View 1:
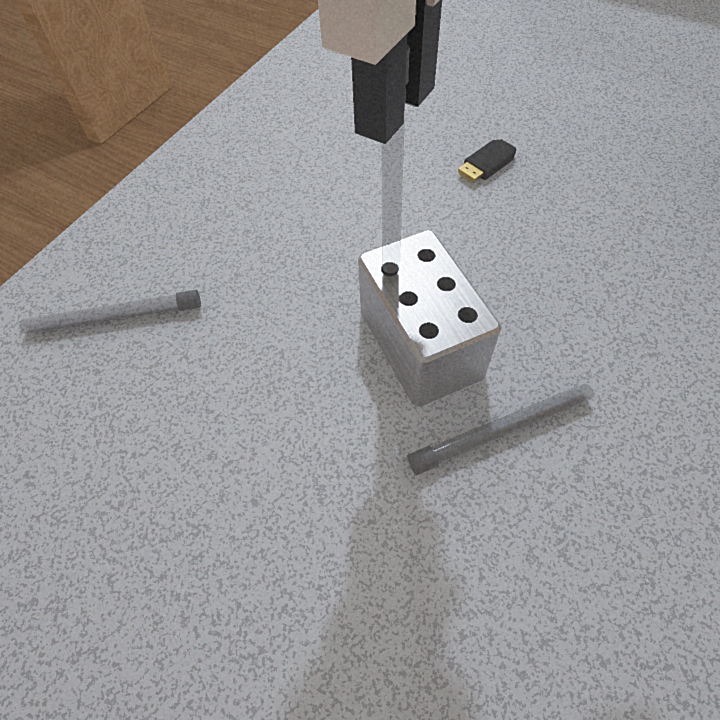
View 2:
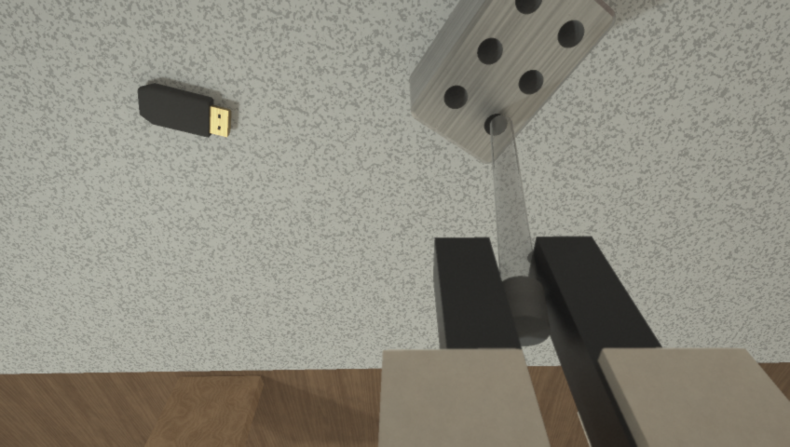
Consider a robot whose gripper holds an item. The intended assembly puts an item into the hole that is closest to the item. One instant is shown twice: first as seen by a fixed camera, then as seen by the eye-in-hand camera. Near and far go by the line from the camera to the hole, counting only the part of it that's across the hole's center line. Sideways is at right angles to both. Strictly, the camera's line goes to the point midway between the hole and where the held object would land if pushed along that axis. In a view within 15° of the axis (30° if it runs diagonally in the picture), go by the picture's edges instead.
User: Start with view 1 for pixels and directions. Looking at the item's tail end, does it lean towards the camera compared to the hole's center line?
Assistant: No

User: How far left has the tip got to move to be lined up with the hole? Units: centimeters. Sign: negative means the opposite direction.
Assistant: 0.05

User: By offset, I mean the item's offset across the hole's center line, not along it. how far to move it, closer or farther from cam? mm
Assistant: farther, 1.8 mm

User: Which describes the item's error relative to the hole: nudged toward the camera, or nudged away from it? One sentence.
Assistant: It's nudged toward the camera.

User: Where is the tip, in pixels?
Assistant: (390, 267)

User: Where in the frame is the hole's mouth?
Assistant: (389, 269)

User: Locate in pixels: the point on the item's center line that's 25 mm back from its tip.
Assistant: (391, 223)

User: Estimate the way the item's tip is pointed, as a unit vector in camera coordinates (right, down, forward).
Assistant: [0.03, 0.65, 0.76]

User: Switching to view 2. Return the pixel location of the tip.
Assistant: (501, 124)

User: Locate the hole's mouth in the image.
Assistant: (495, 124)

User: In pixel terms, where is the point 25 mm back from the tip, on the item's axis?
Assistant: (504, 157)

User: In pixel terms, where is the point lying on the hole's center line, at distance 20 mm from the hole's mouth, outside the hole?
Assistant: (506, 146)

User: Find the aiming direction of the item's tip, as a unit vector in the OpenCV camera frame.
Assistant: [0.15, -0.63, 0.77]

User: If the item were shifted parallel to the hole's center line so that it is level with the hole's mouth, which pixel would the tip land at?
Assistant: (499, 121)

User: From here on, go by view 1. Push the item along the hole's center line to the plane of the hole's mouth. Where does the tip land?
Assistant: (390, 271)
